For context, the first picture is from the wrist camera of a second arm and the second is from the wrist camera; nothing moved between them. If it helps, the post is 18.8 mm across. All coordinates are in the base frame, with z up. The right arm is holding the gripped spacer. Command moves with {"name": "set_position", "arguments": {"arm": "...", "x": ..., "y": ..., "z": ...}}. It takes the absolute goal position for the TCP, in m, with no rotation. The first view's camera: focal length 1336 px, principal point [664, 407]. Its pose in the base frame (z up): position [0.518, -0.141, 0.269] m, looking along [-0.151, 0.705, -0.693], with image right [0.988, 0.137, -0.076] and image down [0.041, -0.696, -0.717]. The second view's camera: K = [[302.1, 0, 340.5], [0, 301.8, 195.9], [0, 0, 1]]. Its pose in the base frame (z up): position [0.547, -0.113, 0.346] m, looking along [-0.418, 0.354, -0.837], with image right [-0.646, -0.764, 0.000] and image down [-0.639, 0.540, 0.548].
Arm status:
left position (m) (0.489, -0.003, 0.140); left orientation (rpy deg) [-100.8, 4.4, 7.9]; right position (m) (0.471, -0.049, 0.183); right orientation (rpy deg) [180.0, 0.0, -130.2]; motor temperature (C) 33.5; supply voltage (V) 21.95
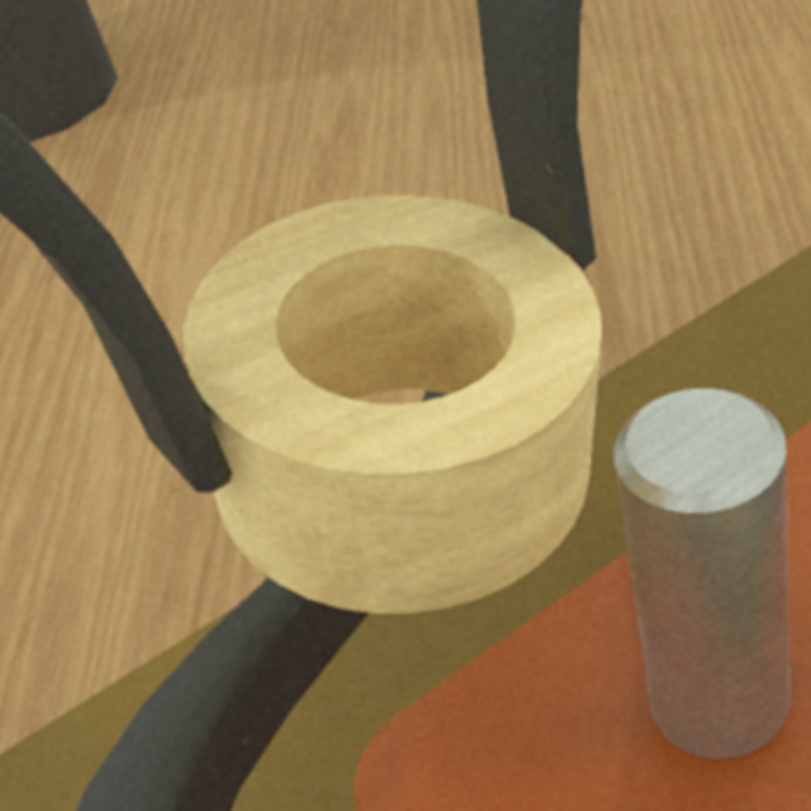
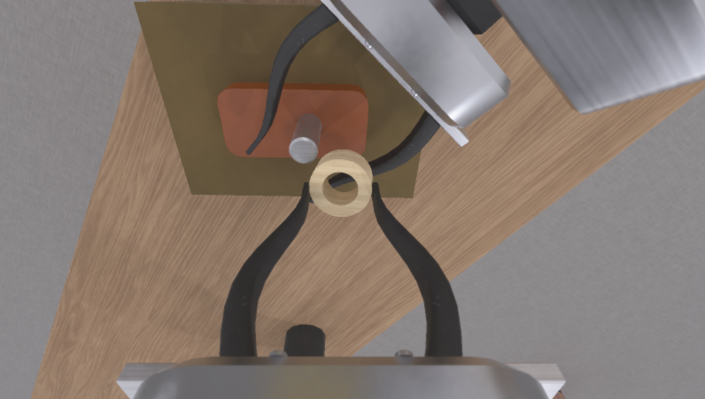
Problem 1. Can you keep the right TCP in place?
{"name": "set_position", "arguments": {"arm": "right", "x": 0.471, "y": -0.049, "z": 0.183}}
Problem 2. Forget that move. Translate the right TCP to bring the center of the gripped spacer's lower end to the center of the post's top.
{"name": "set_position", "arguments": {"arm": "right", "x": 0.501, "y": -0.040, "z": 0.179}}
